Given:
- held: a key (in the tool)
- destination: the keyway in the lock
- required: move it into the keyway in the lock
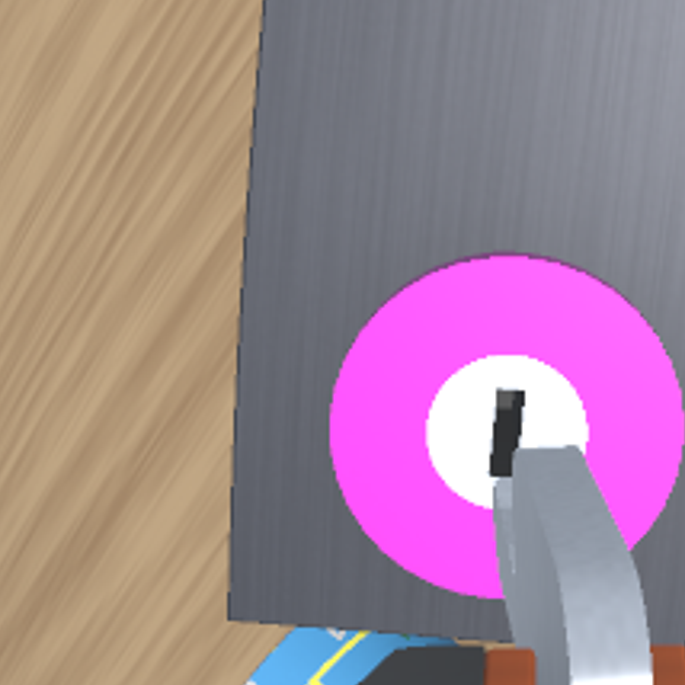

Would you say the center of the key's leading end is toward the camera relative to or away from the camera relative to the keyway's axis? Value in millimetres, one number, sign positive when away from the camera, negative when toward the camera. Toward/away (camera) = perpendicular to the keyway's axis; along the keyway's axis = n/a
1
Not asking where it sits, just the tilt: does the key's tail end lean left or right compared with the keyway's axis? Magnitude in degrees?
Right, 4 degrees
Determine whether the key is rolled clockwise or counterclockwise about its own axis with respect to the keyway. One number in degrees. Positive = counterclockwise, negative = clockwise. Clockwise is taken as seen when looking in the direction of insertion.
8
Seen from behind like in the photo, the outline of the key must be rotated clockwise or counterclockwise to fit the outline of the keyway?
clockwise
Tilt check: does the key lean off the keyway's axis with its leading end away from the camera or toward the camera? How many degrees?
Toward, 1 degree
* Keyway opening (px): [506, 433]
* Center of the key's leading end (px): [508, 511]
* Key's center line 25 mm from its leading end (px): [547, 652]
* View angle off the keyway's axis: 15 degrees
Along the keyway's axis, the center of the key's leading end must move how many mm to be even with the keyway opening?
Can't tell exactly from nearly end-on: about 10 to 23 mm. A side view would help.
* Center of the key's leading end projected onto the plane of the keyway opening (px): [505, 443]
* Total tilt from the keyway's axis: 4 degrees
